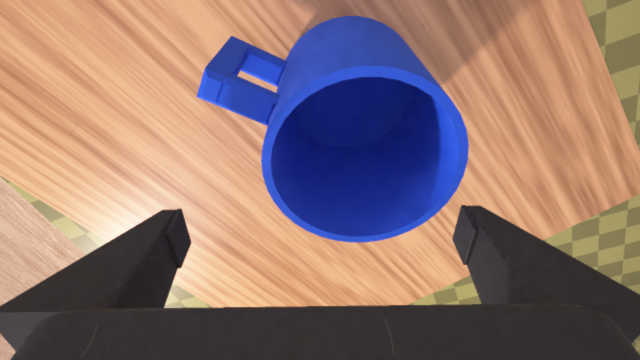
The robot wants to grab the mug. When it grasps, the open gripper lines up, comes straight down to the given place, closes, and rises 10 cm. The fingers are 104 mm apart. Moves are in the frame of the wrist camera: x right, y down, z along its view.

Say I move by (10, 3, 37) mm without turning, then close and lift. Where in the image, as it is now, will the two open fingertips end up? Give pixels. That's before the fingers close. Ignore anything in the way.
(234, 222) and (446, 220)

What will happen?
A finger catches its edge, and pushes it aside.
